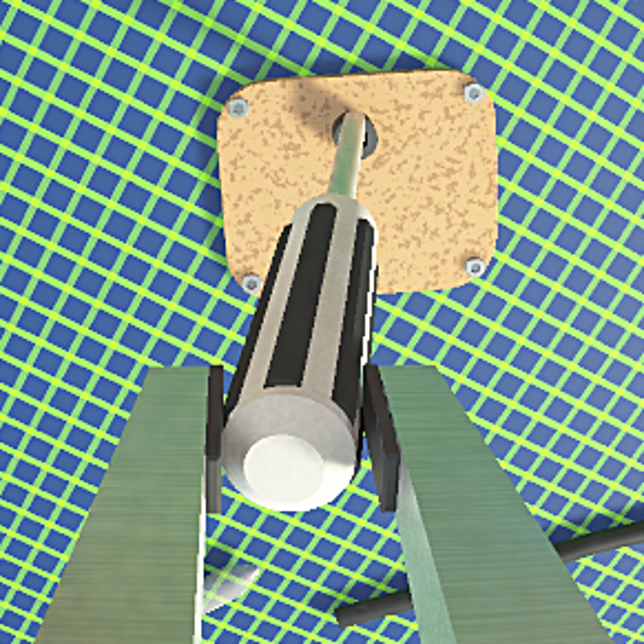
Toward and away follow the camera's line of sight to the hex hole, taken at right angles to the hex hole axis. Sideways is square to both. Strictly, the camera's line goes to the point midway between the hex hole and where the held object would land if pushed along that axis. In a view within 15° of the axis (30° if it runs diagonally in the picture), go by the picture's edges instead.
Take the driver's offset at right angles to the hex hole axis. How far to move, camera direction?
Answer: 4.5 mm away from the camera.
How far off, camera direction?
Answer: 4.5 mm too close to the camera.
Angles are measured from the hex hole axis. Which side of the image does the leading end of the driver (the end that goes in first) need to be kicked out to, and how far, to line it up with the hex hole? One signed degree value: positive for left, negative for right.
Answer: 7.9°
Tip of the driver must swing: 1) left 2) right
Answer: 1
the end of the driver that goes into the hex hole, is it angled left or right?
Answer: right
